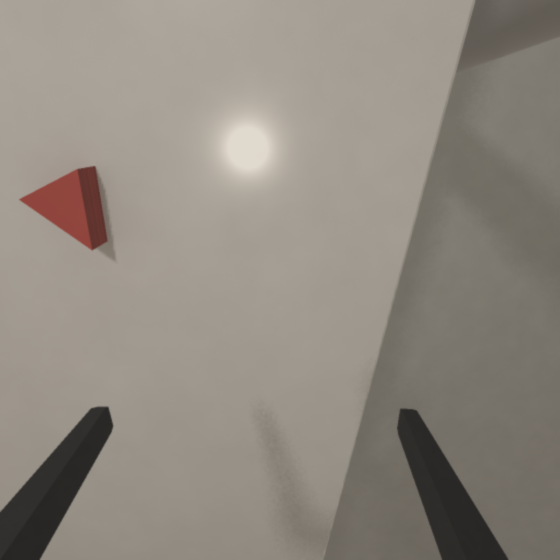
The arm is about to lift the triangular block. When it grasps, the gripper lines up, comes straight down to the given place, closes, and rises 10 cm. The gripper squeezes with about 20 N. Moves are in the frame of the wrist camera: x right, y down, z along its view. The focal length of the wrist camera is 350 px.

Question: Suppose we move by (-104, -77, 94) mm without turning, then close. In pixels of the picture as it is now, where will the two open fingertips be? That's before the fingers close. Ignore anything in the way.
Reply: (6, 213) and (154, 212)

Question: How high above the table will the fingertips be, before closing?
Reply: 13 mm

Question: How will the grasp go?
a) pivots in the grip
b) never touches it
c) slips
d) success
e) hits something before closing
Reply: d
